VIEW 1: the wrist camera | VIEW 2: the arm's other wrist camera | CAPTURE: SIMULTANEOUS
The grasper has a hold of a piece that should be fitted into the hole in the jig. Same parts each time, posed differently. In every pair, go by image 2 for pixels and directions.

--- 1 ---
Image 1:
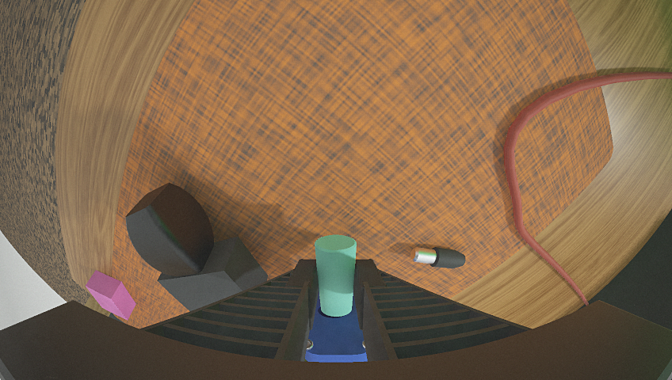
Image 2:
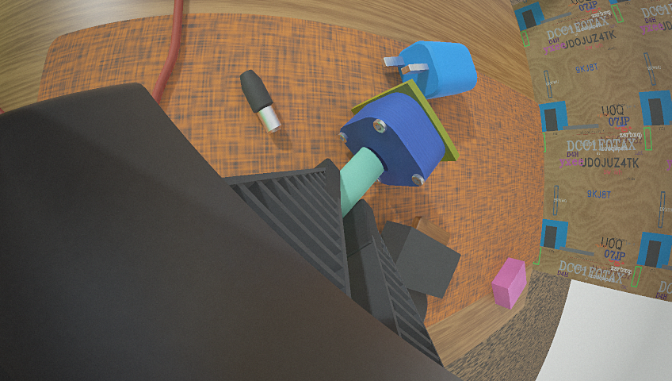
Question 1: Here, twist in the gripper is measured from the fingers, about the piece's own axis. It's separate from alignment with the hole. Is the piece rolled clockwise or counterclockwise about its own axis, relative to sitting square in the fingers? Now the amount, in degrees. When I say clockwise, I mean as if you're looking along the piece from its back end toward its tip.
0.0 deg
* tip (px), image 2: (373, 159)

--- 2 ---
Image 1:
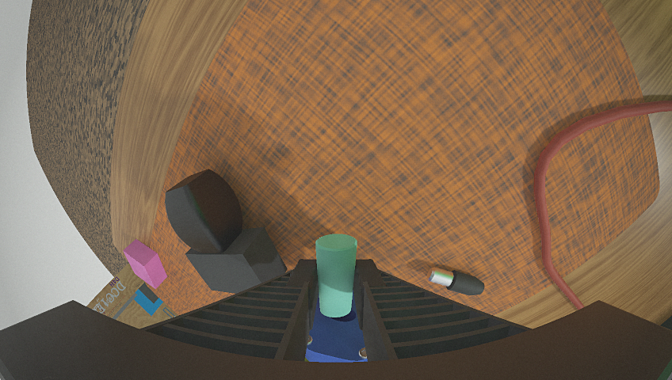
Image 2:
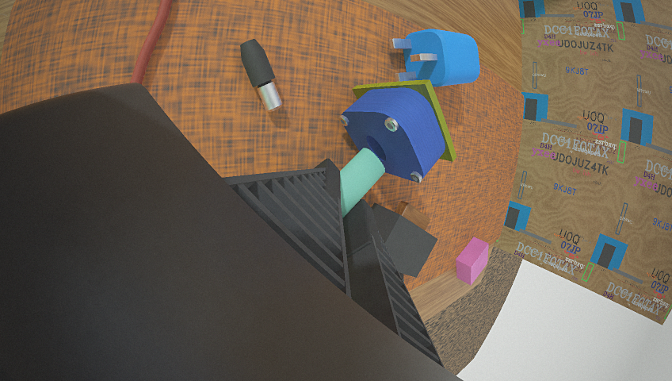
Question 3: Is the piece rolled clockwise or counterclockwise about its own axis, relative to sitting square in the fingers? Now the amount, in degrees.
counterclockwise, 3.7 deg
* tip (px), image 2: (374, 159)

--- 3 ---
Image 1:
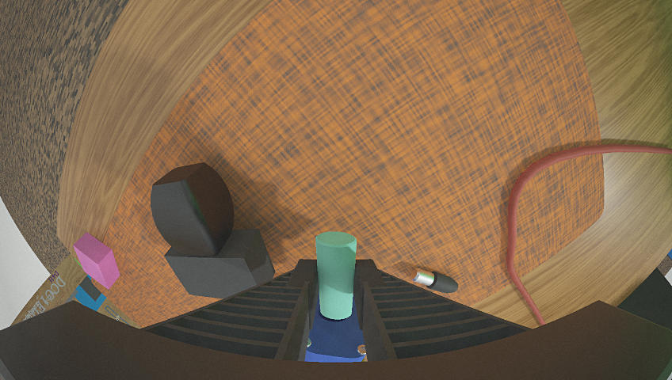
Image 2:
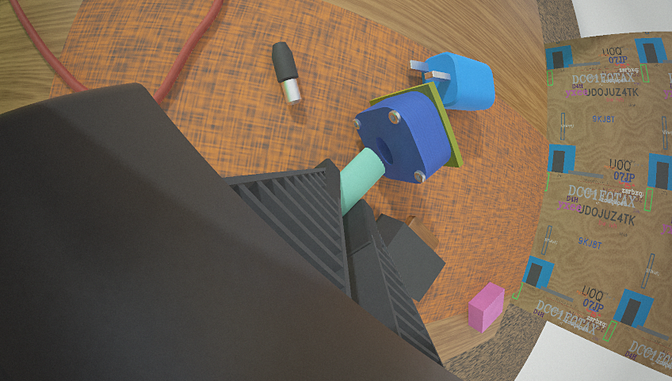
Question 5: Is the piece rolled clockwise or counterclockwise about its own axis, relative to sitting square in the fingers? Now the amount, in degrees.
clockwise, 6.0 deg
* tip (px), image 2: (375, 159)

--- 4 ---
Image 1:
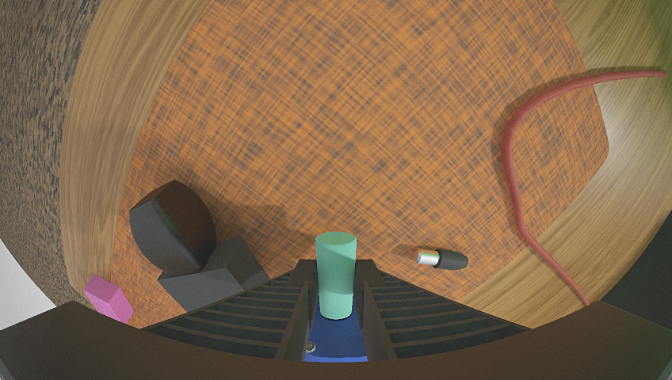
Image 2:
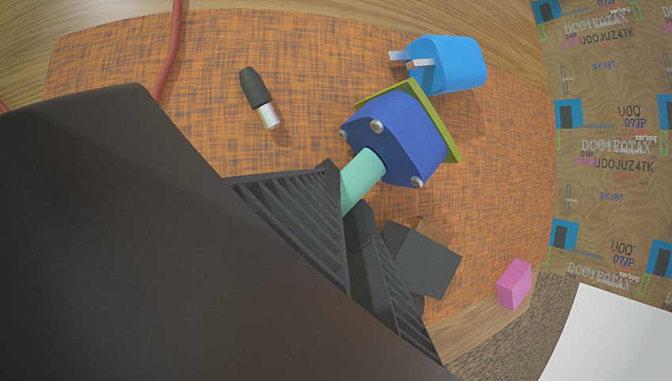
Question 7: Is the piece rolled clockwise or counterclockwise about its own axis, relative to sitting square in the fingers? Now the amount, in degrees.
0.0 deg
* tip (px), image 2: (375, 159)
